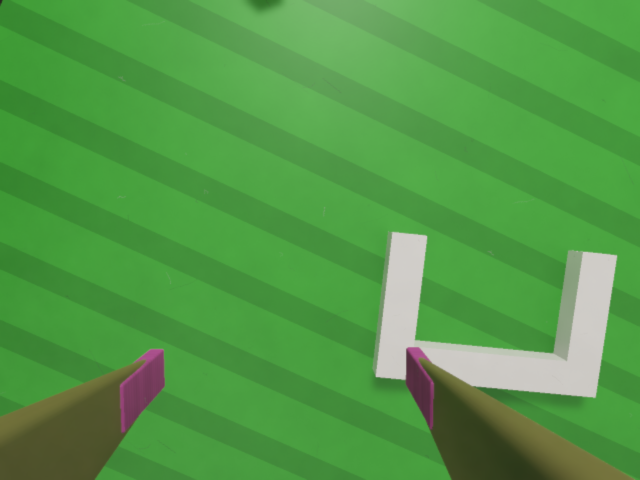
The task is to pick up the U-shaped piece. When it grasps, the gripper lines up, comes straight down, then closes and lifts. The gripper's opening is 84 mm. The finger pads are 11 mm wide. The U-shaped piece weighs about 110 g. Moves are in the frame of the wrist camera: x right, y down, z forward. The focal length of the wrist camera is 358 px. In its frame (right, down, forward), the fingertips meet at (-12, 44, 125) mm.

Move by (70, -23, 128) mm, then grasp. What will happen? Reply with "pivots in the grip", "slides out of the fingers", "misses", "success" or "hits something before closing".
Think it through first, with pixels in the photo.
Open fingertips: (343, 271) and (461, 270)
Their height above the table: 20 mm
Way in: clear.
Between the pads: nothing. They close 5 mm short of it.
Answer: misses
